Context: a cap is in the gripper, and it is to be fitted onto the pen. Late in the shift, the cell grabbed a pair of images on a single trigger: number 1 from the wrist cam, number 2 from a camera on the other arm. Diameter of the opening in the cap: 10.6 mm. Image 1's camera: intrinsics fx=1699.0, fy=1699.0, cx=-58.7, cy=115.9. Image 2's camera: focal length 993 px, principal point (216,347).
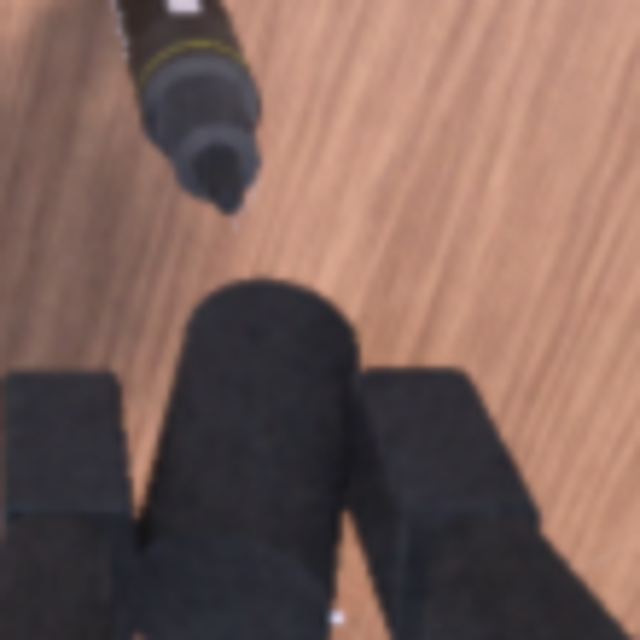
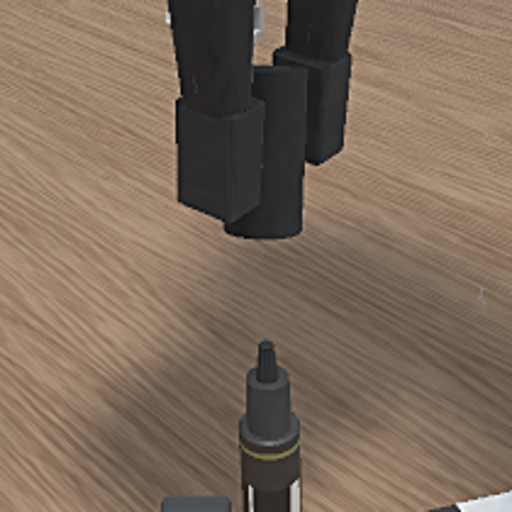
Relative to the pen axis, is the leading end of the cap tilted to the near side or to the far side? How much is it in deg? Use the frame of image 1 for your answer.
near side, 2°
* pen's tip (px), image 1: (228,201)
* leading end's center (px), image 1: (271,346)
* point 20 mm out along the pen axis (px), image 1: (261,308)
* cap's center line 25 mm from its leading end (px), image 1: (233,566)
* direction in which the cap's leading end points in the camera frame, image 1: [0.27, -0.51, 0.81]
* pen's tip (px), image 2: (266,344)
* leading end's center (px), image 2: (262,230)
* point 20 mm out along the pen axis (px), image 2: (263,259)
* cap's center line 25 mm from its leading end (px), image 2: (266,92)
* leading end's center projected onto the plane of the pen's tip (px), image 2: (266,344)
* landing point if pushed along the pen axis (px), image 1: (227,201)
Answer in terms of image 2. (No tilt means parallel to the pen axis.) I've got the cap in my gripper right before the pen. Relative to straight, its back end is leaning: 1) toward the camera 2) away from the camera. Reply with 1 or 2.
2
